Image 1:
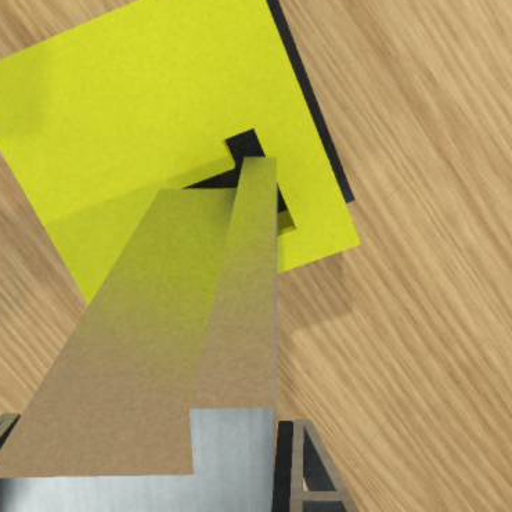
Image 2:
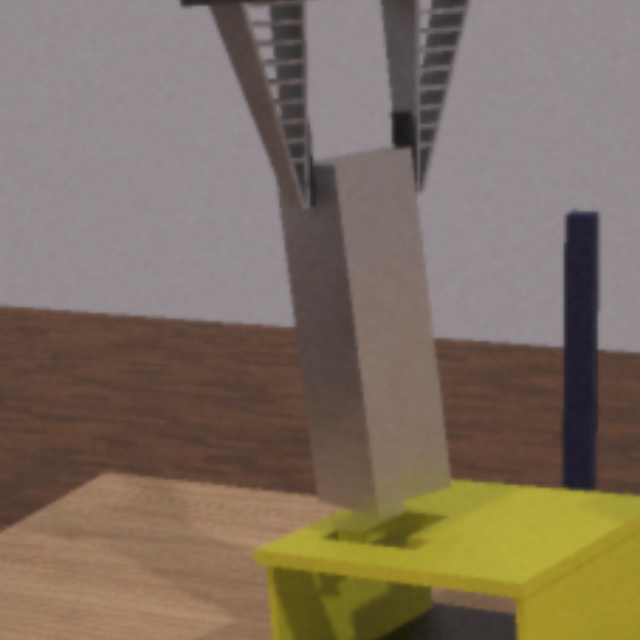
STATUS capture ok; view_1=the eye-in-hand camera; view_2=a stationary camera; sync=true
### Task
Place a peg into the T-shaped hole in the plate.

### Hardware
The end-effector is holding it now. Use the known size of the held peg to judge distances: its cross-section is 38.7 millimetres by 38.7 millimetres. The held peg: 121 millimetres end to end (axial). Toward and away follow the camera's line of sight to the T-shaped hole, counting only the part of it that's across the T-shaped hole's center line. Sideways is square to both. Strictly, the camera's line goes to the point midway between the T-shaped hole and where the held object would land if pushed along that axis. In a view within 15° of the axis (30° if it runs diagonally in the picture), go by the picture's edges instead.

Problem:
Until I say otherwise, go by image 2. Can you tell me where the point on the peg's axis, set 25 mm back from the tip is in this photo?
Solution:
x=384, y=427
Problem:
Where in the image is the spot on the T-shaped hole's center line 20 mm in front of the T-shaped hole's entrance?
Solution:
x=392, y=473
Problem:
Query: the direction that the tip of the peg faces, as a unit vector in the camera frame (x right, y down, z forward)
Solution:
[0.13, 0.98, 0.12]
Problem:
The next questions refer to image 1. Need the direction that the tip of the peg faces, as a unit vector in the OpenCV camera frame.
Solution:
[-0.02, -0.32, 0.95]
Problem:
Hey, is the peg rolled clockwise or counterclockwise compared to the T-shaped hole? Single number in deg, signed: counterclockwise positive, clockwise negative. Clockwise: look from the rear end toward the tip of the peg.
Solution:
-22
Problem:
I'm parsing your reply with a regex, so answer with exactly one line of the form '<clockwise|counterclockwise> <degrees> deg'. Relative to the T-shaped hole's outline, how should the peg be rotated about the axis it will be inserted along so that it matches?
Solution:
counterclockwise 22 deg
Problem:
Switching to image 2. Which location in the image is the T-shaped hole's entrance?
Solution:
x=397, y=528
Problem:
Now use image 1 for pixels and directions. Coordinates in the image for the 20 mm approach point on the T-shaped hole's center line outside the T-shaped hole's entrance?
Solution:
x=215, y=220
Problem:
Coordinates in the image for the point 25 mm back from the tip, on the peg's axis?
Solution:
x=211, y=243
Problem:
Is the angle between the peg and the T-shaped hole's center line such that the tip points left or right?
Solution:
left
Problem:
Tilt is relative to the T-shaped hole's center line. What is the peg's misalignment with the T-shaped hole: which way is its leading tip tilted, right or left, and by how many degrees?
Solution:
Left, 2 degrees
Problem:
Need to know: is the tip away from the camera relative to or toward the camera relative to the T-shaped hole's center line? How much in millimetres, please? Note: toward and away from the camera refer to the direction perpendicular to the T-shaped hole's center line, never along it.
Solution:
0.5 mm away
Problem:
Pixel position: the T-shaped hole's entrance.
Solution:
x=223, y=199
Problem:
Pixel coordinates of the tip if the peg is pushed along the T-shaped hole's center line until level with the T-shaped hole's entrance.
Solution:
x=224, y=201
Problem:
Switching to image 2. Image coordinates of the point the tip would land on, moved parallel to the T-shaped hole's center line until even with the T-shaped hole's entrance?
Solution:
x=395, y=528
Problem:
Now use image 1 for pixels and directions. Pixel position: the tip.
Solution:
x=219, y=212
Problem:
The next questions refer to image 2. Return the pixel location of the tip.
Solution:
x=393, y=496
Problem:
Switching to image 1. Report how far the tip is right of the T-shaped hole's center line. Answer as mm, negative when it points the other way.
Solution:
0.4
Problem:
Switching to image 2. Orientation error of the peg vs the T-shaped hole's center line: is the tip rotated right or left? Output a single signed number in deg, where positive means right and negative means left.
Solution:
2
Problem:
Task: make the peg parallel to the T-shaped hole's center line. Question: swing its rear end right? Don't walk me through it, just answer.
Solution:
yes
